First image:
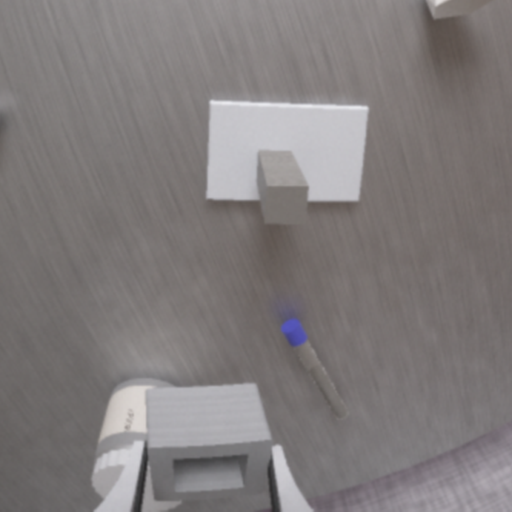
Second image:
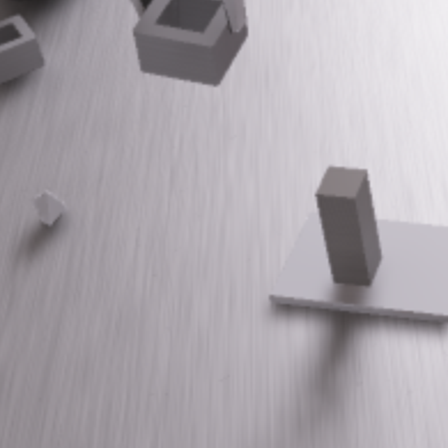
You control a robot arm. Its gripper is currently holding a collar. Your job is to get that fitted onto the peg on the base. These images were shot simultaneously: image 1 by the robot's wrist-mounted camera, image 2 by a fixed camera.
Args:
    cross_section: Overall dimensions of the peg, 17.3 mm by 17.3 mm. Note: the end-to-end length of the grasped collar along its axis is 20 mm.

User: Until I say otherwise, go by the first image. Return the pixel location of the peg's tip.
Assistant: (286, 205)
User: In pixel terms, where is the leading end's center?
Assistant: (201, 417)
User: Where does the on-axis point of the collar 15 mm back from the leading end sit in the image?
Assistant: (207, 460)
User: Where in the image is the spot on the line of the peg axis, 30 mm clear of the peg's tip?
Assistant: (297, 236)
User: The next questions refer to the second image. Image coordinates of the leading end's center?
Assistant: (195, 52)
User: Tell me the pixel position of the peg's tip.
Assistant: (341, 181)
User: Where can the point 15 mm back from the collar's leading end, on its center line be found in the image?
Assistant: (191, 22)
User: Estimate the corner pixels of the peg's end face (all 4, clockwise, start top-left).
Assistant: (328, 165), (367, 169), (354, 197), (314, 193)
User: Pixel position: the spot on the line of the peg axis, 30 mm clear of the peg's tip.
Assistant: (331, 127)
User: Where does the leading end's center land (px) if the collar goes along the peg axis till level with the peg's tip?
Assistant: (240, 226)
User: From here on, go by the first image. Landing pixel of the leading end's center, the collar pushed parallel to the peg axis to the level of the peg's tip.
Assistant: (207, 268)
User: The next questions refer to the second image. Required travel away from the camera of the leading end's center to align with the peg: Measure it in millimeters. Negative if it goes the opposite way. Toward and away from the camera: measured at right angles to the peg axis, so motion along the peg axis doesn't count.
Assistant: 11.8
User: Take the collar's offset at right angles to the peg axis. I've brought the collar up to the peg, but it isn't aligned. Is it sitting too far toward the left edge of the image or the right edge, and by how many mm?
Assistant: The left edge, 42.9 mm
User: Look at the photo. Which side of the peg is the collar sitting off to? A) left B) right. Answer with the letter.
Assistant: A
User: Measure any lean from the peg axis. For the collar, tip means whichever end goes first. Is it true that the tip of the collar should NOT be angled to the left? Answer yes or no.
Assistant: yes
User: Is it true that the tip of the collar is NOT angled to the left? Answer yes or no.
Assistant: no
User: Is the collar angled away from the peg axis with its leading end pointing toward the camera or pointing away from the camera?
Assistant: Away
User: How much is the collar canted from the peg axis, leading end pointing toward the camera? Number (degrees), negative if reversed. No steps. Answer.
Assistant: -8.0
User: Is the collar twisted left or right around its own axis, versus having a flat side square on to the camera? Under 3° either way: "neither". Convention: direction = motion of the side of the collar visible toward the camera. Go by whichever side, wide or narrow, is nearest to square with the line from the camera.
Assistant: Left
